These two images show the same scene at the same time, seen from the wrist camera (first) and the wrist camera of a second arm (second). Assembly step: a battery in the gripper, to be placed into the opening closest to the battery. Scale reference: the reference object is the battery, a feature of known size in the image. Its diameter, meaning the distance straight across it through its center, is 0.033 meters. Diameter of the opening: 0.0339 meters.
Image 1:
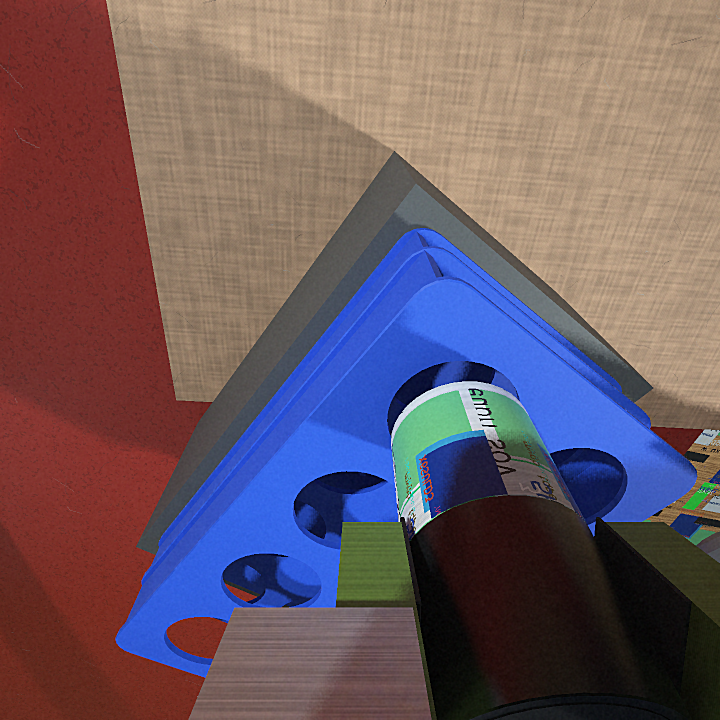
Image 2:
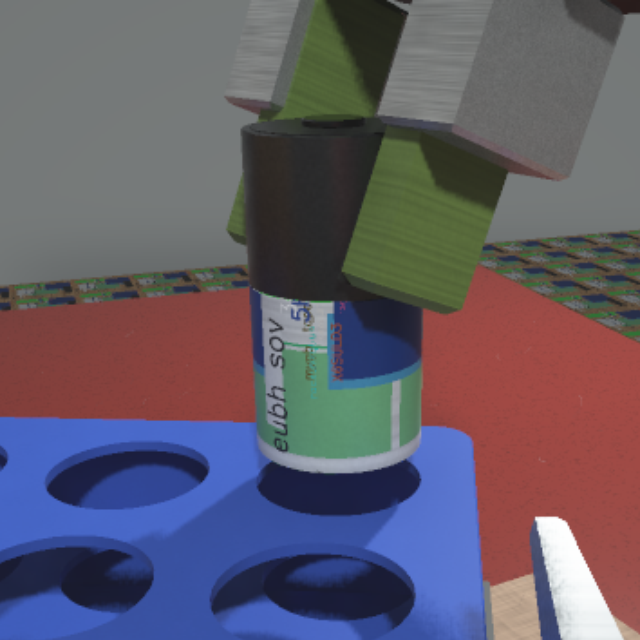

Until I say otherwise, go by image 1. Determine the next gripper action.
It's lined up and straight, so push it straight in.

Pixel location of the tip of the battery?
(459, 438)

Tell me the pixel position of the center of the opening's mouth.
(453, 418)

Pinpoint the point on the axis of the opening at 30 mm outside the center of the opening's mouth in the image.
(480, 510)

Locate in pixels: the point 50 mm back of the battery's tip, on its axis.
(527, 663)

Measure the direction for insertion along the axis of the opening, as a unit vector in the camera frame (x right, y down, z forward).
[0.00, -0.52, 0.85]

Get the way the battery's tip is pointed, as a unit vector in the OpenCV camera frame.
[-0.01, -0.52, 0.85]

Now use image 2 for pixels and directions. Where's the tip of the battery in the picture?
(339, 440)

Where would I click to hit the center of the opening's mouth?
(338, 478)

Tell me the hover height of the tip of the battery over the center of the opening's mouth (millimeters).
8.3 mm

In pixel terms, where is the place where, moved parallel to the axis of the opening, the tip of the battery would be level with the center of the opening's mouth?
(339, 477)

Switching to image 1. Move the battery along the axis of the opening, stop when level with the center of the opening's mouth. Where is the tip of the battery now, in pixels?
(453, 417)

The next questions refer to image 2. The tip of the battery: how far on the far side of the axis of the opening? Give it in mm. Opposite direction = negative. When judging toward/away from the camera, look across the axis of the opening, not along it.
0.2
